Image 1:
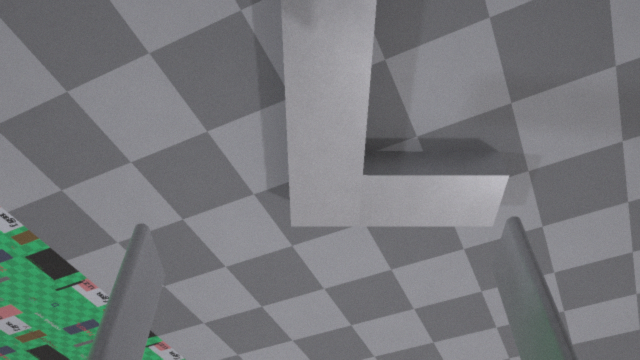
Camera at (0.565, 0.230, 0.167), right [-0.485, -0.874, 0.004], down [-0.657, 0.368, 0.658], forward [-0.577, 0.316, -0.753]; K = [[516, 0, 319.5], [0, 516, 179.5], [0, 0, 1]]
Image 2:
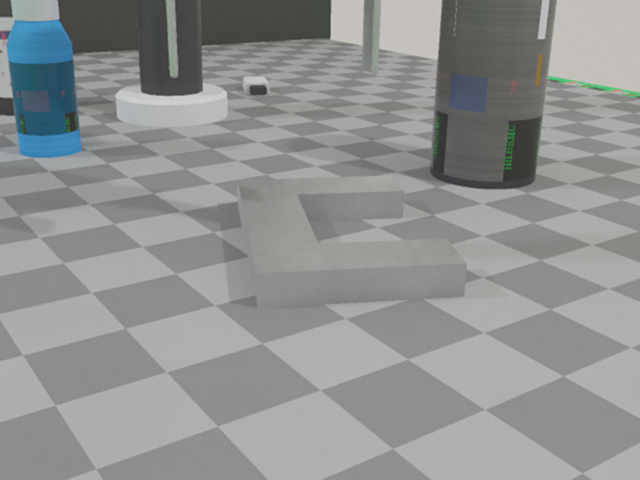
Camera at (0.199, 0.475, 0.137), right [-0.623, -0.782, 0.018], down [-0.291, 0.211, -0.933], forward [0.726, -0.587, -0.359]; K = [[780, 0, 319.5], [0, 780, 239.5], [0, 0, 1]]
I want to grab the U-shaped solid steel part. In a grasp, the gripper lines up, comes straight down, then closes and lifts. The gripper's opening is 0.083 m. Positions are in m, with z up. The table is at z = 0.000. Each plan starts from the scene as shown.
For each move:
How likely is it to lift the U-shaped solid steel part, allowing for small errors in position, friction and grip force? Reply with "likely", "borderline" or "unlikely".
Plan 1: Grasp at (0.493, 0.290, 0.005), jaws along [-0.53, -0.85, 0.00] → likely
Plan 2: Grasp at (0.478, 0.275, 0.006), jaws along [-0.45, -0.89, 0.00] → likely
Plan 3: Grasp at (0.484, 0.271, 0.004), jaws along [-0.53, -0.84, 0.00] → likely
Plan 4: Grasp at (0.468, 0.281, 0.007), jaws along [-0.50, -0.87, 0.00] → borderline
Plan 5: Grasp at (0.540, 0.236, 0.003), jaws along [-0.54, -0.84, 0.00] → unlikely
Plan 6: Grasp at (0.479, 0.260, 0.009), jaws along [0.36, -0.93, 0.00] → unlikely
